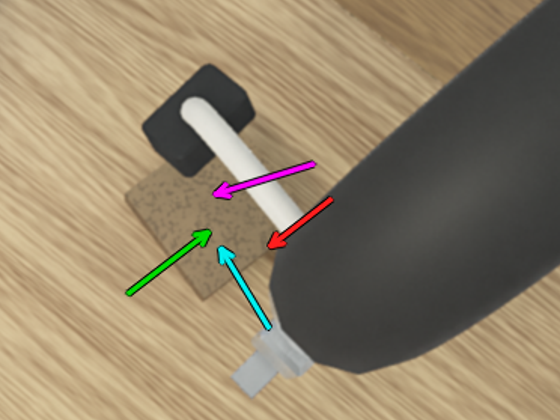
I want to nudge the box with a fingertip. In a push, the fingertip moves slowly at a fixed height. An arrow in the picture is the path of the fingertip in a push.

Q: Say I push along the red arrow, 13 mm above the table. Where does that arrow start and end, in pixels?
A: From (330, 199) to (270, 246)

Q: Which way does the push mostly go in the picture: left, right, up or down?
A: left

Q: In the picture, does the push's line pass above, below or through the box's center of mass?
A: Below it

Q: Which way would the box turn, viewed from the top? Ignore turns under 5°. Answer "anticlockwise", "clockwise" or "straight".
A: clockwise
